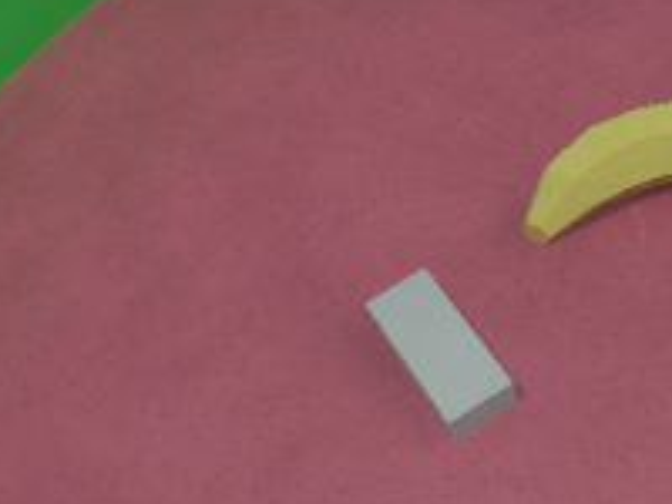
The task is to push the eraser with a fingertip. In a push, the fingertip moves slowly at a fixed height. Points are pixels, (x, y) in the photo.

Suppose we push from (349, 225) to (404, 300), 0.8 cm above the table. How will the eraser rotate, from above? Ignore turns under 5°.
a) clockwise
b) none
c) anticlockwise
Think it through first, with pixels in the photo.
In the photo, it goes mostly down.
The center of mass is at (439, 351).
The push's line passes through the center of mass.
Pushing down, through the center of mass, slides it with almost no turn.
Answer: b
